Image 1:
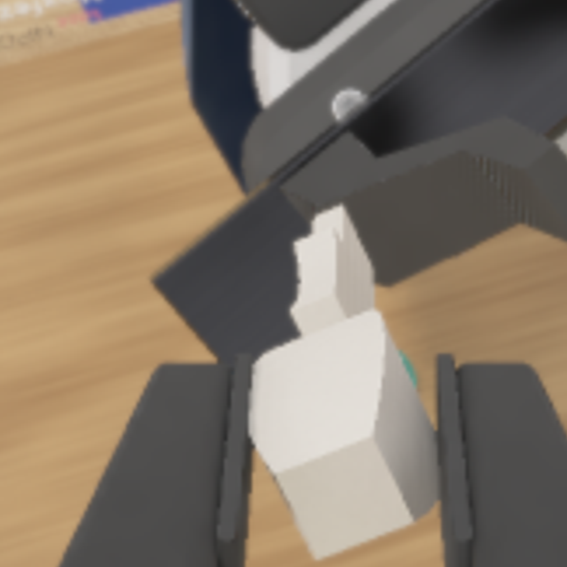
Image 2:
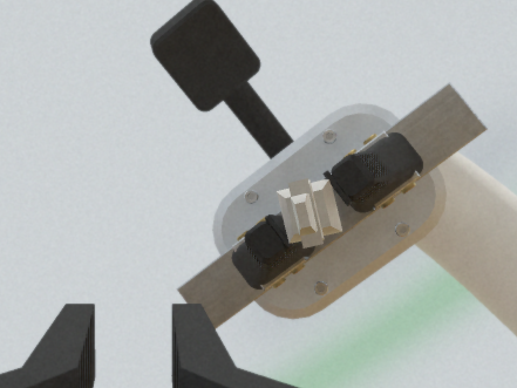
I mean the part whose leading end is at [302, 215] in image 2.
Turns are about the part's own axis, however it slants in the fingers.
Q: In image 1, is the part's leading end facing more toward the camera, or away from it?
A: Away
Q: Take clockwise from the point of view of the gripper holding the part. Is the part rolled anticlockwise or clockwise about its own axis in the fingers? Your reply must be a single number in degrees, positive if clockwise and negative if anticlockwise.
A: -24
